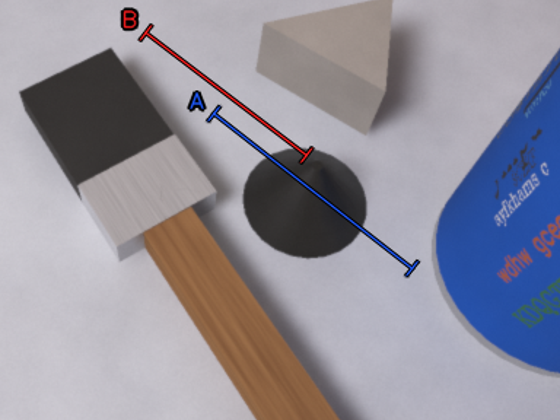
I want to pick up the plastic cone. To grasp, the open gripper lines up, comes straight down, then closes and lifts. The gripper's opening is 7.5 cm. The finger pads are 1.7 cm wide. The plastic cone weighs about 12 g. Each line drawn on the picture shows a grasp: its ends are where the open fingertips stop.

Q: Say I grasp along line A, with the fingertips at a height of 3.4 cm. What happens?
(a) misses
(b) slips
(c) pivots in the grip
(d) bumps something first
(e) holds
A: a
